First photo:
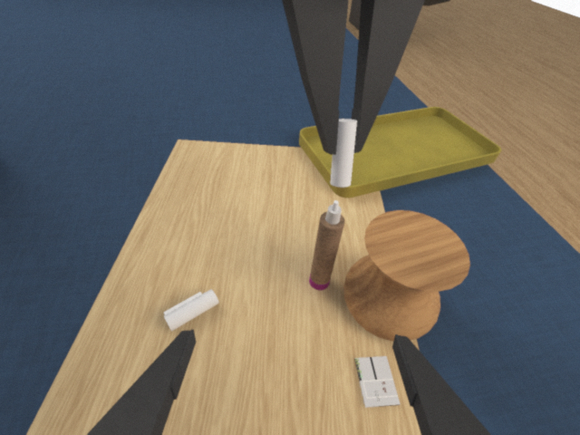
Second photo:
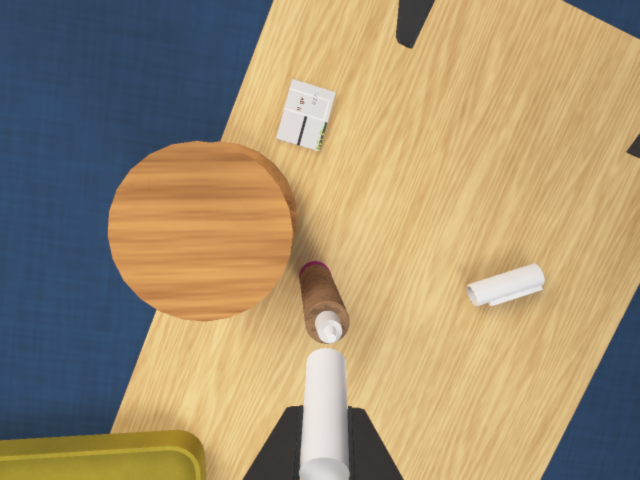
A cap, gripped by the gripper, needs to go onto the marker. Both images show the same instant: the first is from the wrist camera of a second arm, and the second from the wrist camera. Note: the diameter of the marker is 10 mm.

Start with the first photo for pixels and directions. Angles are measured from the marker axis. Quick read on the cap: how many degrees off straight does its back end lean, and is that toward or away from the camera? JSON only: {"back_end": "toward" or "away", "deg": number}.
{"back_end": "away", "deg": 20}

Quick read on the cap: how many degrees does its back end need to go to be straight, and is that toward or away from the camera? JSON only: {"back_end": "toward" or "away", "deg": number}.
{"back_end": "toward", "deg": 20}

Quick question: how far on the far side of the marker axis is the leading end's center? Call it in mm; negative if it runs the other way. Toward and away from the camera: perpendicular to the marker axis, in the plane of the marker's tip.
5.0

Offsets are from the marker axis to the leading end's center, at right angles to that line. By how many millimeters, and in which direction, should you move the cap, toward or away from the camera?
5.0 mm toward the camera

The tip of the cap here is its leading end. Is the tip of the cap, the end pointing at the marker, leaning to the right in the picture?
Yes

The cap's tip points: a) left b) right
b

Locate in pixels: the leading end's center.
(340, 184)

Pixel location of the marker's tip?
(336, 201)

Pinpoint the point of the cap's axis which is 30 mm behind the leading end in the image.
(344, 137)

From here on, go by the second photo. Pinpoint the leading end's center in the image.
(326, 362)

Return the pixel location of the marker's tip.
(331, 338)

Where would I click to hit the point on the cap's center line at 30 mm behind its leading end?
(324, 440)

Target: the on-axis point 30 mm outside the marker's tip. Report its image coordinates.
(341, 375)

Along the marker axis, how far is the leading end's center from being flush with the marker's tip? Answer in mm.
11.5 mm

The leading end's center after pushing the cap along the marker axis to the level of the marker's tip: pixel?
(323, 349)

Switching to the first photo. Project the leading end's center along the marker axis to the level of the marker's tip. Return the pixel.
(337, 197)

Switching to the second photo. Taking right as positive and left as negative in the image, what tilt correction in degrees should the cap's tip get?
-10°

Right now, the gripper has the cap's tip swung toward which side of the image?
Right

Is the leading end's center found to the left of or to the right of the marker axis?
left

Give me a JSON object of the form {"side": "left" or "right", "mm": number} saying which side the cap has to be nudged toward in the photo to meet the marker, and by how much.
{"side": "right", "mm": 3.8}
